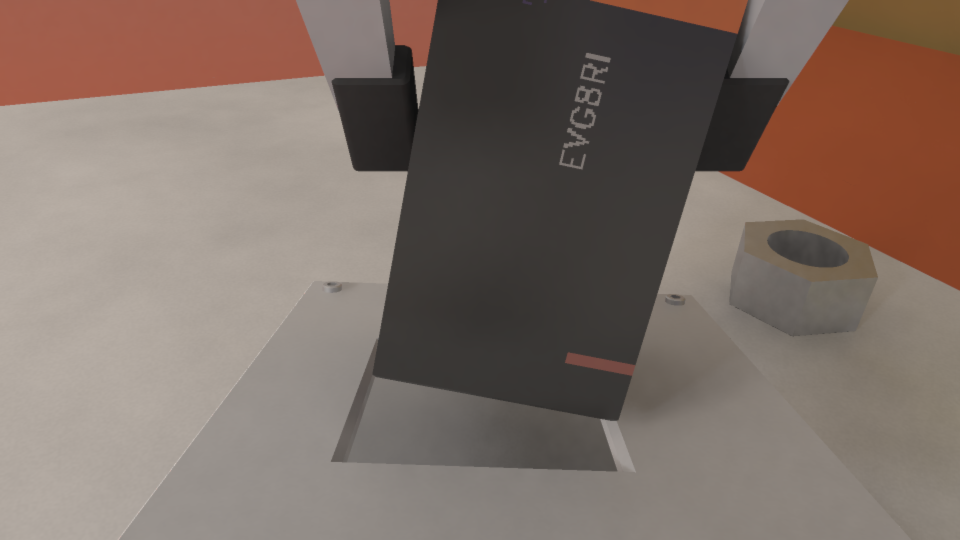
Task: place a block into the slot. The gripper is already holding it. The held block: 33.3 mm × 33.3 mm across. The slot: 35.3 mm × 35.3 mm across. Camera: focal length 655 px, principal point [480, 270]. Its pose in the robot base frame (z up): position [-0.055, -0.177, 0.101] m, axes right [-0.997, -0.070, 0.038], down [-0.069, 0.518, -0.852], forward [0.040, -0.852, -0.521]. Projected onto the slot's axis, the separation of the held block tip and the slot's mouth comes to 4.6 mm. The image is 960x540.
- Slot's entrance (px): [483, 393]
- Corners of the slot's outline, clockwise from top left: [382, 340], [582, 348], [625, 466], [341, 456]
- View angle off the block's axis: 66 deg
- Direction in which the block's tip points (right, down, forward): [-0.20, 0.93, 0.30]
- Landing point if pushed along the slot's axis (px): [492, 375]
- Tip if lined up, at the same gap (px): [484, 365]
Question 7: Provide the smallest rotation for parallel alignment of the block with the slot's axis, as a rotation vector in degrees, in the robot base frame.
[-1, 9, 2]
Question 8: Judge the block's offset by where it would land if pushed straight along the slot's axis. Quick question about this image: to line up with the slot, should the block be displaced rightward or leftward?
It should be displaced leftward.
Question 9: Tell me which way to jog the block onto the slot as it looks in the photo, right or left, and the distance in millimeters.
Left, 1.3 millimeters
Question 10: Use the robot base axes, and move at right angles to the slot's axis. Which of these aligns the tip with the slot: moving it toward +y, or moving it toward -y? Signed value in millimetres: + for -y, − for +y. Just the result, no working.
-5.8
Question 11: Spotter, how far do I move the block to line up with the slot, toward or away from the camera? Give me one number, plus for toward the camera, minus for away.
+5.9 mm
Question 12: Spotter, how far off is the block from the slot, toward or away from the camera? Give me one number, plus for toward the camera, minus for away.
-5.9 mm
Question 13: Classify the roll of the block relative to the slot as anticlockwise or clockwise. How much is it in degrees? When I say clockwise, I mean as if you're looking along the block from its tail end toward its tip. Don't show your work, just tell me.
0 deg
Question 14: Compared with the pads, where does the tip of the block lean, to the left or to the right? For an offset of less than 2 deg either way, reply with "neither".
Left
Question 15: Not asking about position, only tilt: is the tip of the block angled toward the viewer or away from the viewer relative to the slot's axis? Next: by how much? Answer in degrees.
0 deg
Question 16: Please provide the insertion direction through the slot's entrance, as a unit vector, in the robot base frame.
[-0.01, 0.24, -0.97]
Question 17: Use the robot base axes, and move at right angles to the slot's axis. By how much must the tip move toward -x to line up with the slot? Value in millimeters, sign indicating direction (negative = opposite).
-1.1
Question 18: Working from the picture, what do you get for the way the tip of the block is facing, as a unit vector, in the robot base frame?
[0.15, 0.25, -0.96]
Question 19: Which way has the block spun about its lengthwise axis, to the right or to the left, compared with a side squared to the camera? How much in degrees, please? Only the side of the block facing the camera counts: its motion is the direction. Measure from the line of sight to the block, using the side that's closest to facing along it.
Right, 7 deg
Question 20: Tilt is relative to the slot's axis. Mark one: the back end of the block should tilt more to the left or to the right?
left
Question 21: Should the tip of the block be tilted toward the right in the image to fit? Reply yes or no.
yes
